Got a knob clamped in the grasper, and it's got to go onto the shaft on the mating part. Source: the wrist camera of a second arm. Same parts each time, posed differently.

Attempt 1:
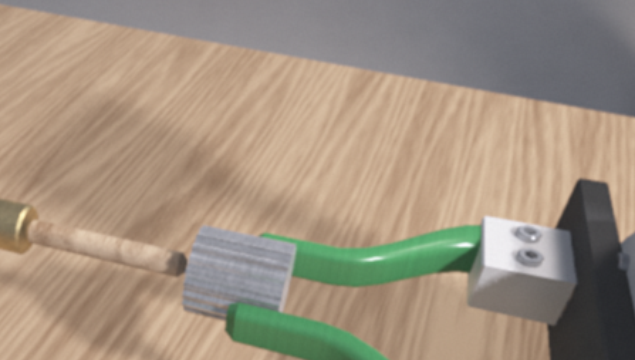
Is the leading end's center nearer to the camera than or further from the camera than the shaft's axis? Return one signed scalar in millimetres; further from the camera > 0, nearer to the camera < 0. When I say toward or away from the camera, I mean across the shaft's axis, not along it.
0.0
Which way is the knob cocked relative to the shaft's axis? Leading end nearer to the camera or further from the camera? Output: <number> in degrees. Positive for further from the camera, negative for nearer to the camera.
0
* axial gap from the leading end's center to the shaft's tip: 2.0 mm

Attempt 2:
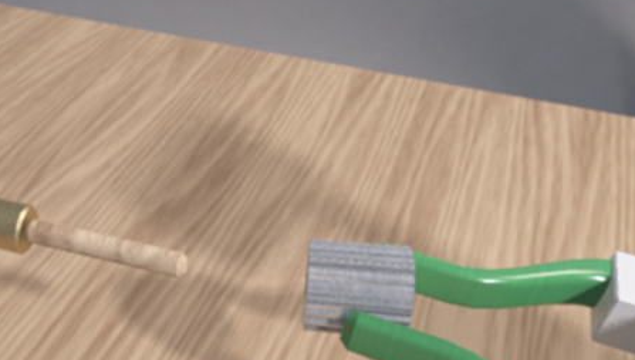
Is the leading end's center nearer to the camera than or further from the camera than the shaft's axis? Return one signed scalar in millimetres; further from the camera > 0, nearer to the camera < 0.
3.5
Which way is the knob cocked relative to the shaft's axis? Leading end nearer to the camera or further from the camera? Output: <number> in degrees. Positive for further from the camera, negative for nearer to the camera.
-3
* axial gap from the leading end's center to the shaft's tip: 25.0 mm

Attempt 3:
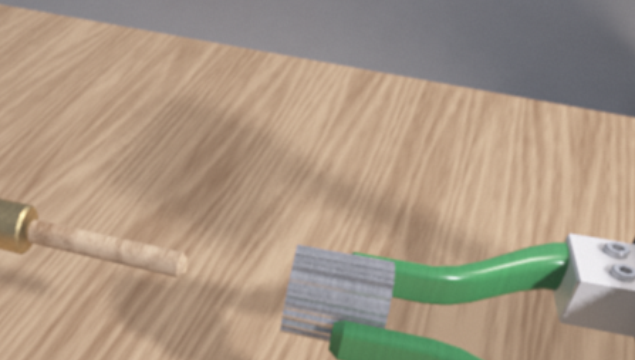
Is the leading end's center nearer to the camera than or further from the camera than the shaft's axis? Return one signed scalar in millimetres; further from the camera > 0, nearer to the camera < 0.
6.1
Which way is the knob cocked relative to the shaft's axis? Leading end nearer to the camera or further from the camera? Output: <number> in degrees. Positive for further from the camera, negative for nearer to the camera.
-2
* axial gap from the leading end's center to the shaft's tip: 21.6 mm
